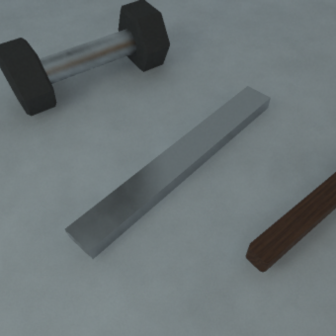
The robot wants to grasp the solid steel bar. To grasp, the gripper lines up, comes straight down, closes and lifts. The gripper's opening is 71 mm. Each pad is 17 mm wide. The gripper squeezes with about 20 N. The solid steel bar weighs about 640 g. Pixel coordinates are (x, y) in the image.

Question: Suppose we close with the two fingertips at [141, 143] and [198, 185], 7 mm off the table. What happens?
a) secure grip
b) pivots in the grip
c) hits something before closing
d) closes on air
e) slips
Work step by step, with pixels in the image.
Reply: Way in: clear.
The fingers overlap it by 6 mm from their tips.
Width at the pads: 27 mm
Once gripped, the pads press on it head-on.
Weight: about 640 g
Center of mass: [182, 158], 13 mm horizontally from the middle of where it's gripped
The pads can hold that.
Answer: a
